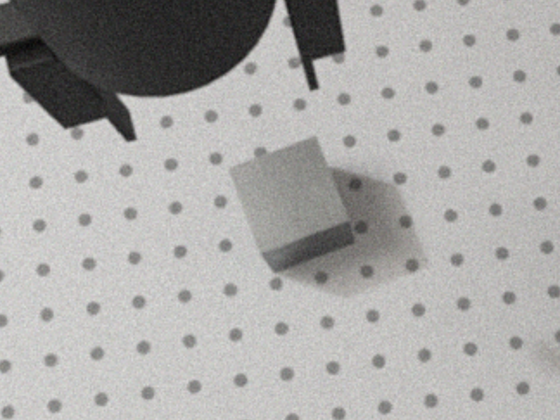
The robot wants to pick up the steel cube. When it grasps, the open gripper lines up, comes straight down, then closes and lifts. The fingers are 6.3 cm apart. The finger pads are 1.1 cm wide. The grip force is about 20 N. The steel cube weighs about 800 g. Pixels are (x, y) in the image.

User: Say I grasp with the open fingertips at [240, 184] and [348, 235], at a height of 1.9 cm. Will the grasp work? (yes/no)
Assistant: no
